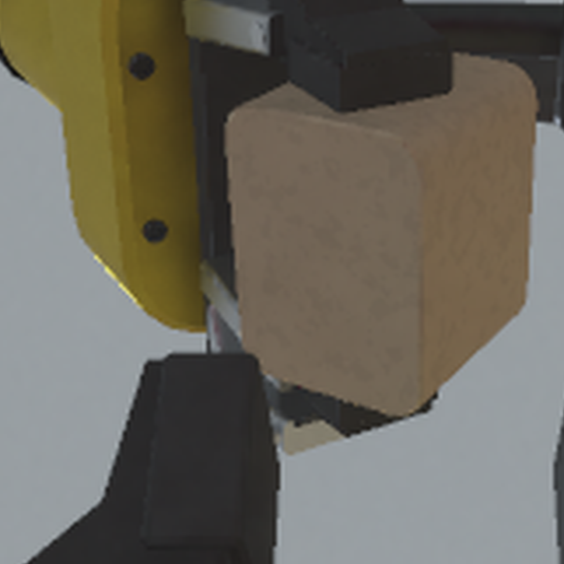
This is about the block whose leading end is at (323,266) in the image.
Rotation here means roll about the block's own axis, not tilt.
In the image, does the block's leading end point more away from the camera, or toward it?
toward
